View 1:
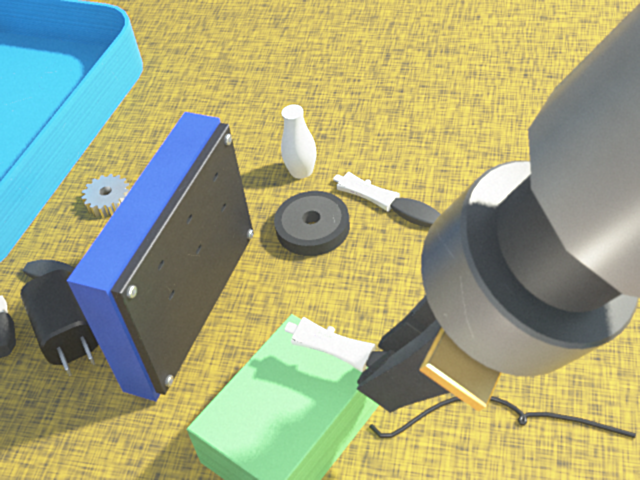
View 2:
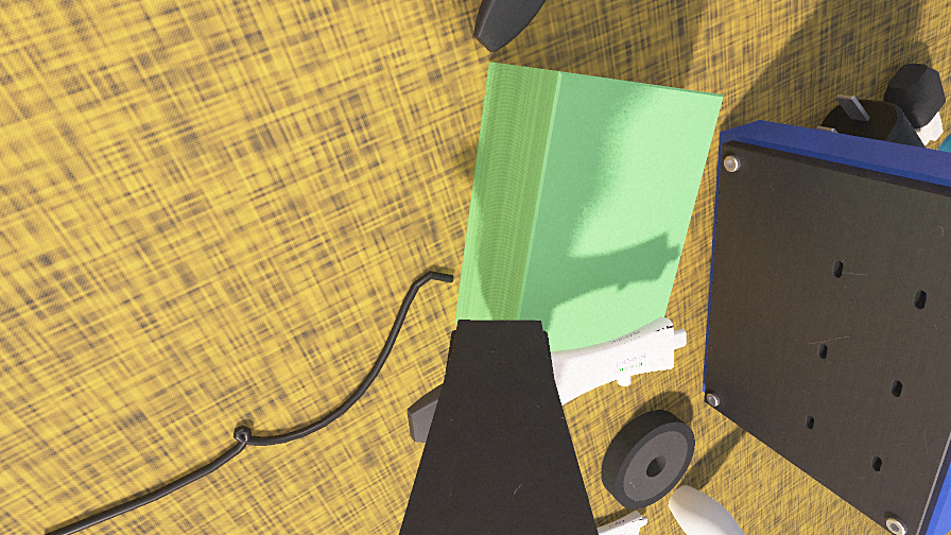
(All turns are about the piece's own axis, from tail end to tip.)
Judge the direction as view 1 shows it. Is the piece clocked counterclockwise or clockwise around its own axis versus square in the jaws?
counterclockwise
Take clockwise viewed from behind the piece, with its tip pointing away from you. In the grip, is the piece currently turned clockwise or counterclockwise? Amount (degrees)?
11 degrees counterclockwise
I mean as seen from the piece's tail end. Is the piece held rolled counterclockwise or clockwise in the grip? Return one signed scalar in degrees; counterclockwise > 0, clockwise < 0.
11
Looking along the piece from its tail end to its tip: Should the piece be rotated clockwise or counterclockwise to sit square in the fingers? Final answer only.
clockwise
